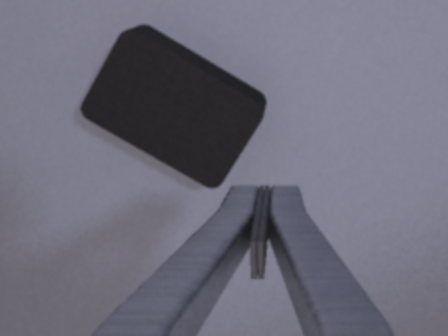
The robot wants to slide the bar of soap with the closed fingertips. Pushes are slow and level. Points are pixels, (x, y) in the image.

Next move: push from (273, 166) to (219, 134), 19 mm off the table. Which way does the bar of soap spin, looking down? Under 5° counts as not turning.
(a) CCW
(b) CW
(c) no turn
c
